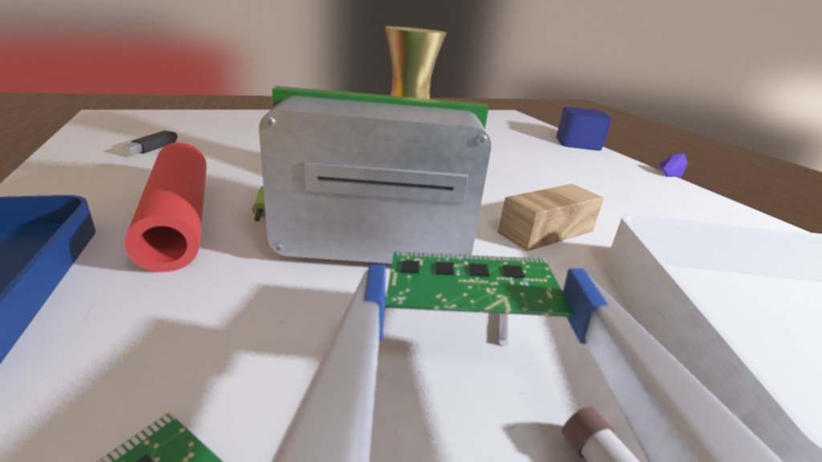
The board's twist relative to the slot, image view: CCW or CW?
CCW
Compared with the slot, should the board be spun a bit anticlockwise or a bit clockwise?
clockwise
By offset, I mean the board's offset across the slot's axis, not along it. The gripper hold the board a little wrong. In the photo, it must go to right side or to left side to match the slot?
Left side
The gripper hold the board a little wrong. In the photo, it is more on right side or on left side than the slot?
Right side
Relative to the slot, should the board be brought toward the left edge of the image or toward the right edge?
It should be brought toward the left edge.
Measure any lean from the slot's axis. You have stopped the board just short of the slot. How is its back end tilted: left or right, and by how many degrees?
Left, 3°
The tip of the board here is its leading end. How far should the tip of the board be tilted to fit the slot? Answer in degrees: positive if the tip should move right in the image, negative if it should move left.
-3°
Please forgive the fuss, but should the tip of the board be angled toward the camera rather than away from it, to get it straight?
Yes
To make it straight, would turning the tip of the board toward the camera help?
Yes
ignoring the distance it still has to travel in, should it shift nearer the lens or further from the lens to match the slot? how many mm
nearer the lens, 24 mm
